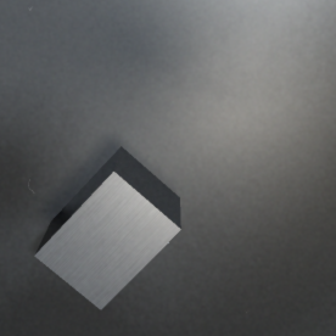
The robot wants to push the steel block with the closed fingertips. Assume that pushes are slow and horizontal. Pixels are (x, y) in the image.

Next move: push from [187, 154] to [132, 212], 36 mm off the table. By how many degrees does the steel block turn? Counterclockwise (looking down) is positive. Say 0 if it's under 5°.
0
